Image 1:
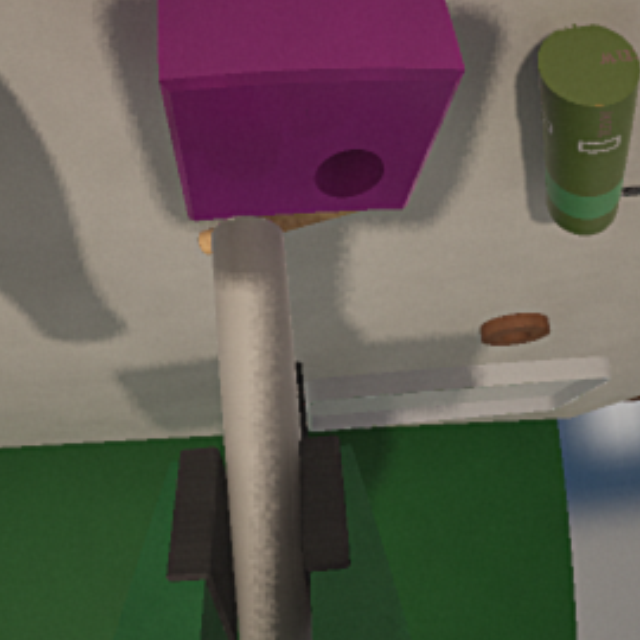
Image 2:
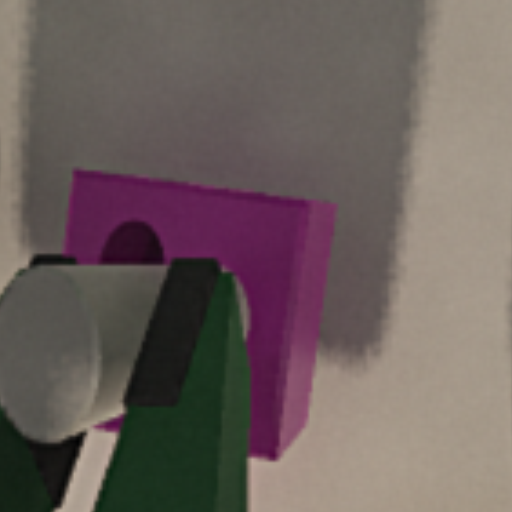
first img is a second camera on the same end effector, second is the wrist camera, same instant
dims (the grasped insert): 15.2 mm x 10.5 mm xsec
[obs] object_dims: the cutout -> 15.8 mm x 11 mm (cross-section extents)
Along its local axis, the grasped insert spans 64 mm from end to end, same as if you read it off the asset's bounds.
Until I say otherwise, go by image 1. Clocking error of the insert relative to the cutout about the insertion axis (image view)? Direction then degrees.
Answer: CCW 7.2 deg
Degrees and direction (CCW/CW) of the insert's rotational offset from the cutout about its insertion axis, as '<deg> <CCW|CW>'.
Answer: 7.2 CCW
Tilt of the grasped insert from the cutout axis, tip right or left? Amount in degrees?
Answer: 0.6° right
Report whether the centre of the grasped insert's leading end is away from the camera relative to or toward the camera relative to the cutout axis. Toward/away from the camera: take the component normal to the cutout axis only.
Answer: Toward
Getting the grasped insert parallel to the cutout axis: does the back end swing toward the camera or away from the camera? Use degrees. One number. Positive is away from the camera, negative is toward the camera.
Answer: -2.7
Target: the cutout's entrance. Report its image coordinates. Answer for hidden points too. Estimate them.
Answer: (349, 174)
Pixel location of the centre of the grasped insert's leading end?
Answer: (247, 234)
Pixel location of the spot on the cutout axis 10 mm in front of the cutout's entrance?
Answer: (357, 231)
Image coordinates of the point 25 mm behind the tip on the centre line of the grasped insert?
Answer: (260, 403)
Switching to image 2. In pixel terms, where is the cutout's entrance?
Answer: (131, 270)
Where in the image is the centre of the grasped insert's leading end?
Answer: (213, 318)
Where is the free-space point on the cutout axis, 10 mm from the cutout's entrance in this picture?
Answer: (109, 274)
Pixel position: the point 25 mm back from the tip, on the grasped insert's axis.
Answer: (165, 328)
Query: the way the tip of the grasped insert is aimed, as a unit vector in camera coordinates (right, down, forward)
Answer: [-0.01, -0.03, 1.00]
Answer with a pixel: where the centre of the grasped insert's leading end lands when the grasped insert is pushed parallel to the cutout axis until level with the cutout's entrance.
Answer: (231, 311)
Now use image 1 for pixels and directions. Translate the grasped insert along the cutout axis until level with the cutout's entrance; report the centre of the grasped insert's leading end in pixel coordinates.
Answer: (241, 168)
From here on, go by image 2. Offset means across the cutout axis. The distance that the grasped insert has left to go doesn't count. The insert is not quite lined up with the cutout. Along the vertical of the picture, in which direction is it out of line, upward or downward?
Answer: Downward
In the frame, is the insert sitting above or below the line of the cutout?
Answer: Below
